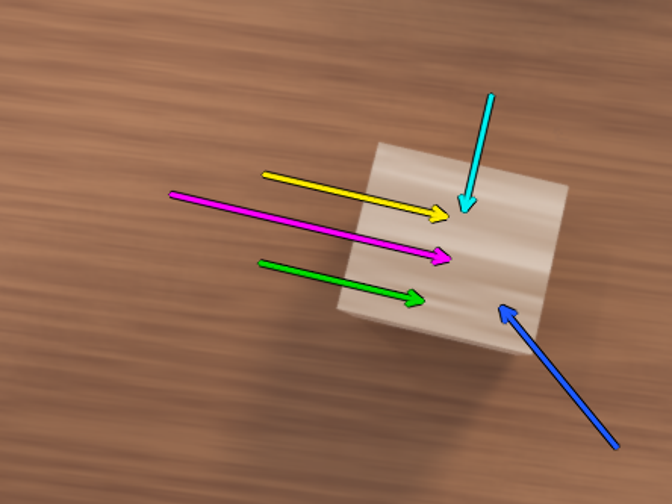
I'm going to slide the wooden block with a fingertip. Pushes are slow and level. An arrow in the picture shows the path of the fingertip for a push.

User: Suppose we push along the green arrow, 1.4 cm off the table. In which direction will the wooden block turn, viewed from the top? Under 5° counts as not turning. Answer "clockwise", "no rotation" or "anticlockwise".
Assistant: anticlockwise
